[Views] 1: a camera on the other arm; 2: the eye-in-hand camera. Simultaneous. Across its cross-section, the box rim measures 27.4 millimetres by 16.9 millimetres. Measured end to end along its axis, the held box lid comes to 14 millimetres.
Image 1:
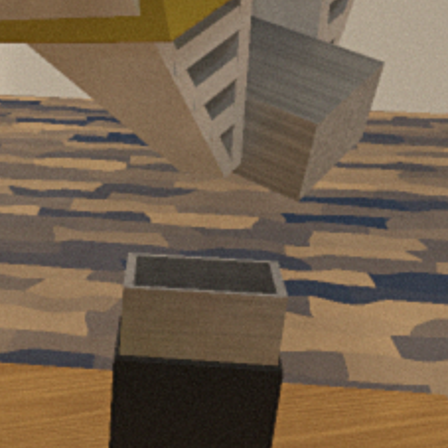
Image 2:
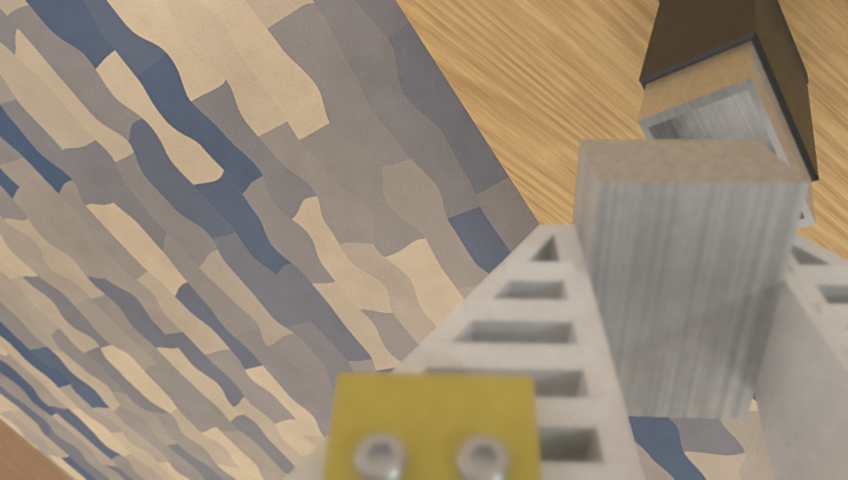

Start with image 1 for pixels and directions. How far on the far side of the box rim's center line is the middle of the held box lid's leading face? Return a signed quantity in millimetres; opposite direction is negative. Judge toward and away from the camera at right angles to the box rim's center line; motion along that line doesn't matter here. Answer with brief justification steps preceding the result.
Image 1: leading end at [244, 134], box rim at [203, 273]
Image 2: leading end at [650, 252], box rim at [726, 172]
Let g be the gap along the axis, d the offset away from image 1's camera, and s the offset to the right in image 1
s ≈ 4.5 mm
In image 1 it looks 24.1 mm out along the axis: 0.93 g + 0.36 d - 0.01 s = 24.1
In image 2 it looks -9.0 mm across the axis (right is positive): -0.95 d - 0.32 s = -9.0
Solving: g = 22.9 mm, d = 8.0 mm
Final answer: +8.0
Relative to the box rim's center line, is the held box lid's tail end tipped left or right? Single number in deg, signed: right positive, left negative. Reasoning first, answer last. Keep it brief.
Leading end at [244, 134]
10 mm back along its center line: [254, 81]
If it were straight, that would be at [252, 73]
The difference has a component of 3.2 px right
At about 6.23 px/mm, that's 3.2 / 6.23 = 0.5 mm
Its tail end leans asin(0.5 / 10) = 3° that way, so its leading end points left
Final answer: +3
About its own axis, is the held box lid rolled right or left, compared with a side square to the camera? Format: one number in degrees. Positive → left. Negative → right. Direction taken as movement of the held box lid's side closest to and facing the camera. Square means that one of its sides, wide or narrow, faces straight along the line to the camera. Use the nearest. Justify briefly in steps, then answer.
Across its leading end, its midline runs from [167, 101] to [330, 170]
Square to the camera, that would run from [151, 122] to [341, 147]
So it's rolled about 25° left
Final answer: +25
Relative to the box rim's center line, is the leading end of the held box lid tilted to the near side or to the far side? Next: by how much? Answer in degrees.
far side, 21 deg
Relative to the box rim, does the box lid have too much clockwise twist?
Yes.
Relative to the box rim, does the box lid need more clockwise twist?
No.
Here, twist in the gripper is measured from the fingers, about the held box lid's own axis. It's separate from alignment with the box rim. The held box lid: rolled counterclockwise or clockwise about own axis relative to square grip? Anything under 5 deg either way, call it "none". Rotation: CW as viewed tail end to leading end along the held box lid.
none
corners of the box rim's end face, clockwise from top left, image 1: [128, 252], [277, 261], [288, 297], [123, 287]
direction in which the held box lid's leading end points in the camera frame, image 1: [0.01, 0.65, 0.76]
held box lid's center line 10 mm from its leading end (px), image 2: [669, 291]
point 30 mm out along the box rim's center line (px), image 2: [719, 303]
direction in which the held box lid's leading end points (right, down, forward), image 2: [0.06, -0.46, 0.89]
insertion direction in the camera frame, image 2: [0.34, -0.61, 0.71]
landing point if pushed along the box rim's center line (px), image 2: [665, 163]
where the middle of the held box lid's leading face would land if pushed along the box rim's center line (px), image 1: [230, 260]
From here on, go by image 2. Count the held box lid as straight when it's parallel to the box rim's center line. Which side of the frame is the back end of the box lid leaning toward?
Right
